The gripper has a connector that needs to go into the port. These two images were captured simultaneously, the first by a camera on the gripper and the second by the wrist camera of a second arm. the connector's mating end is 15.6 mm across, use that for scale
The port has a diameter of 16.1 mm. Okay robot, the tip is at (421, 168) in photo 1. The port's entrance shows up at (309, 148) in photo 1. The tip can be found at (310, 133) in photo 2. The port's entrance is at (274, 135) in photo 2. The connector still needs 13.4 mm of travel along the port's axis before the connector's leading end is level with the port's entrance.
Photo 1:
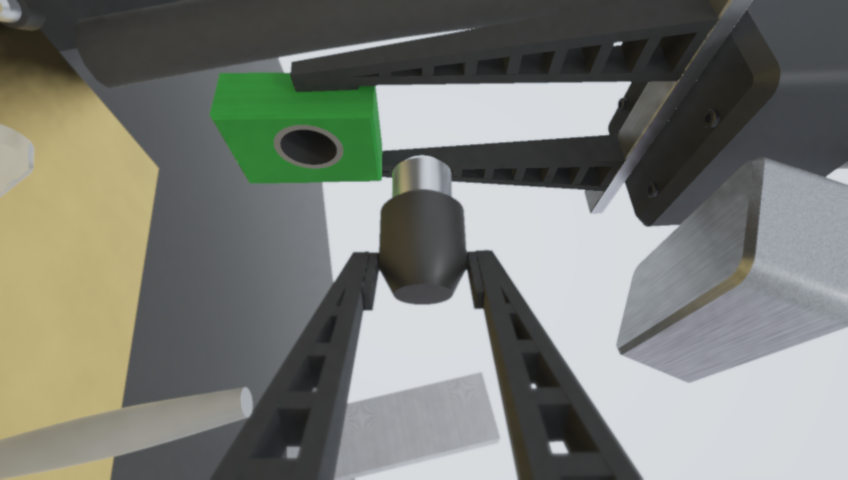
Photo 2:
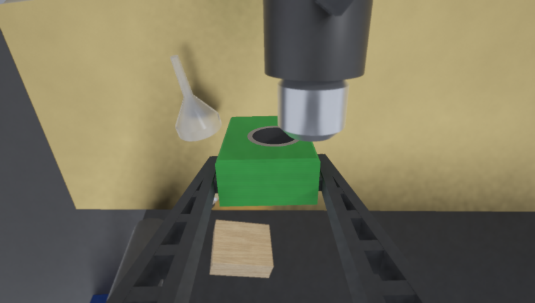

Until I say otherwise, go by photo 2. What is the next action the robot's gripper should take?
Move the connector 10.2 mm to the left and 31.6 mm away from the viewer. Then push it straight in.
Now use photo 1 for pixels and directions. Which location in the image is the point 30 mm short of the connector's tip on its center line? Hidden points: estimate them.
(423, 273)
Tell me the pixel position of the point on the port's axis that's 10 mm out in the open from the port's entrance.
(305, 176)
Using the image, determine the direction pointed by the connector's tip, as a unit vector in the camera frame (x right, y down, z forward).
[-0.02, -0.89, 0.45]
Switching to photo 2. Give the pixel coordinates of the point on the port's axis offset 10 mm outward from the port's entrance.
(274, 108)
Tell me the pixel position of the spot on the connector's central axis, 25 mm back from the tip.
(315, 15)
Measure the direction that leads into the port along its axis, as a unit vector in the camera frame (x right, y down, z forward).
[0.01, 0.90, 0.43]
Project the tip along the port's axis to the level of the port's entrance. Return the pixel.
(307, 181)
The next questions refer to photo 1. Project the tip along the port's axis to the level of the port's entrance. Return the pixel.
(420, 129)
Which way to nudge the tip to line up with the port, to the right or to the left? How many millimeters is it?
Left, 31.0 mm
